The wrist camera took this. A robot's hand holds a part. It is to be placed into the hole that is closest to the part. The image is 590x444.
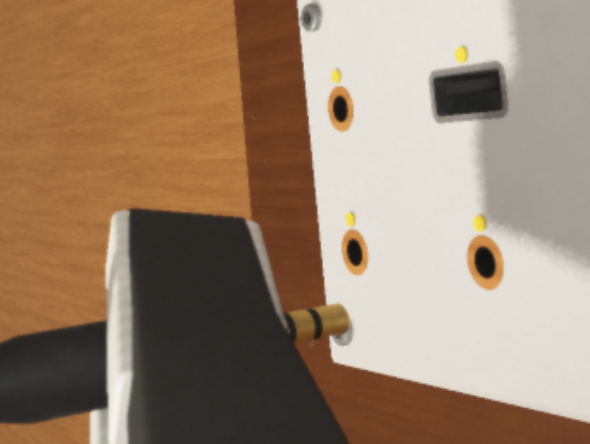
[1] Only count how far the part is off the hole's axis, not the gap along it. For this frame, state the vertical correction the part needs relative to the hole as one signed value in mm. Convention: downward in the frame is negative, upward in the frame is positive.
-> +4 mm
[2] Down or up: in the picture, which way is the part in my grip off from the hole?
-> down
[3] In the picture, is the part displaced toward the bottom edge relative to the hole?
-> Yes
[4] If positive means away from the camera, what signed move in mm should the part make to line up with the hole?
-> -2 mm
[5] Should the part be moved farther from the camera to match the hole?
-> No
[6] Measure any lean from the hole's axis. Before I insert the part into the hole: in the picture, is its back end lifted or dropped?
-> Dropped
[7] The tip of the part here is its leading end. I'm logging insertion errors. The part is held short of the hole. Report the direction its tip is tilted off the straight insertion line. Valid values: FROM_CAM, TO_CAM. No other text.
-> FROM_CAM
